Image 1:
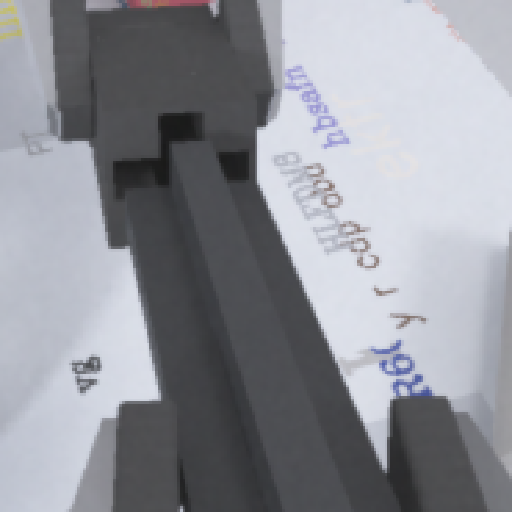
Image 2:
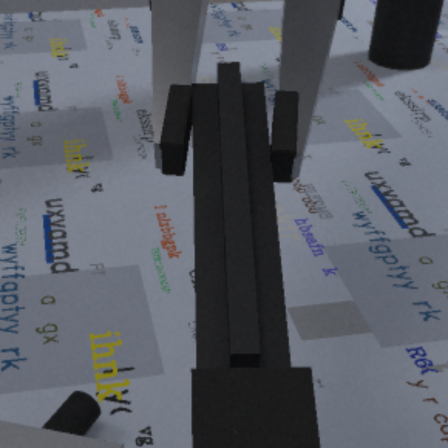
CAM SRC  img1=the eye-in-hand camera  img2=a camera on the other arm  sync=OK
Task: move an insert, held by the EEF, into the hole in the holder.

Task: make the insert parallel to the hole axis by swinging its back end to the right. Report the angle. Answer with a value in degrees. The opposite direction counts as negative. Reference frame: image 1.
0.0

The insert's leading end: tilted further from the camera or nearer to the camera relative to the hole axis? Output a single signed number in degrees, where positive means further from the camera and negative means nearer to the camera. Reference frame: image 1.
0.0

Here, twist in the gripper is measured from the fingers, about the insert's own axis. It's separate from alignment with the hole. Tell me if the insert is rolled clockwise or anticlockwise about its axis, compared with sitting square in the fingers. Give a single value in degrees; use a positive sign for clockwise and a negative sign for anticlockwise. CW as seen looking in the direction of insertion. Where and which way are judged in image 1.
0.0

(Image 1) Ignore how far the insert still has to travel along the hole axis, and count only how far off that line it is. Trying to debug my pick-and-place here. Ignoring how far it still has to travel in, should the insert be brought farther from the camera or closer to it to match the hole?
Closer

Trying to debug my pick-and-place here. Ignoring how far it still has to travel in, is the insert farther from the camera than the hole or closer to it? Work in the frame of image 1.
Farther

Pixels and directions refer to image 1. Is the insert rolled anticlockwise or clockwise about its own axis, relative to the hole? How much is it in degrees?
0.0°
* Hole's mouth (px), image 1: (182, 176)
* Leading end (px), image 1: (191, 202)
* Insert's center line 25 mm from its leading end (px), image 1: (218, 289)
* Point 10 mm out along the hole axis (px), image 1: (191, 205)
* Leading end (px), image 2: (243, 376)
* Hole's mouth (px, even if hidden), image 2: (247, 393)
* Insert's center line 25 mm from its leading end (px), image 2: (237, 278)
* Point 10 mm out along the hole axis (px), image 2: (245, 350)
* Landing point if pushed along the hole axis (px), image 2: (244, 398)
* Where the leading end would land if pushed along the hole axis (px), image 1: (186, 188)
